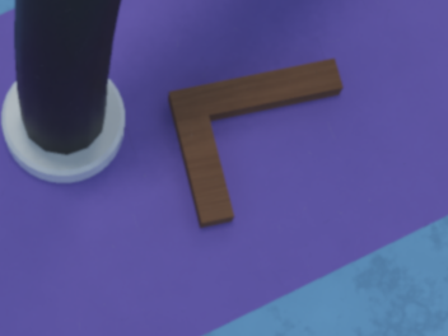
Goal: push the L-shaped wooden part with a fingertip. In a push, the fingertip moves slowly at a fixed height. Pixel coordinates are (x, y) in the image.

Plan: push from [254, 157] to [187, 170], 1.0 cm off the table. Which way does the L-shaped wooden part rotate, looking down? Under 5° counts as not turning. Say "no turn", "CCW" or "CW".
CW

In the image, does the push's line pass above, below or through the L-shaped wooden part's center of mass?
Below it

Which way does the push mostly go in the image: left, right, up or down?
left
